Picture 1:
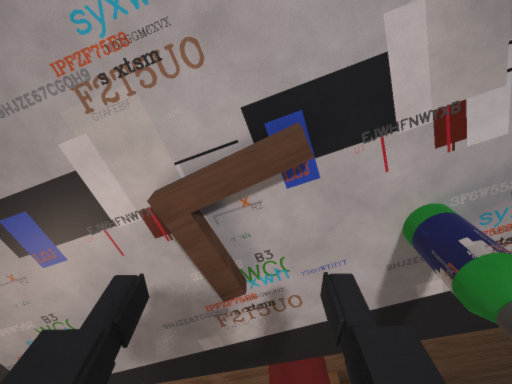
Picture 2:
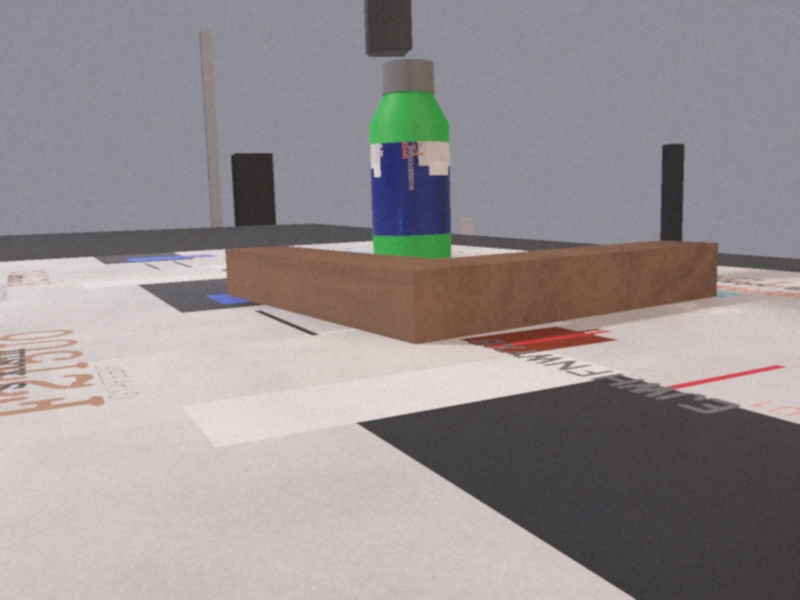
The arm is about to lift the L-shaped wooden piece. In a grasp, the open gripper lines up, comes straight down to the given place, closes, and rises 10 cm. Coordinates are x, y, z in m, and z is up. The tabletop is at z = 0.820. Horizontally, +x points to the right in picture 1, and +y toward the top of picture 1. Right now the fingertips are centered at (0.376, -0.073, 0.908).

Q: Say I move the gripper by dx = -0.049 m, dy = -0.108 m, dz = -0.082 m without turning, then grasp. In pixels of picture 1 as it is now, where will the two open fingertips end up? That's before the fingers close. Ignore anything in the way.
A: (147, 303) and (239, 303)

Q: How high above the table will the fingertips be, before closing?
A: 0.007 m

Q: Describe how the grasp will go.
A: The fingers miss it, and close on air.
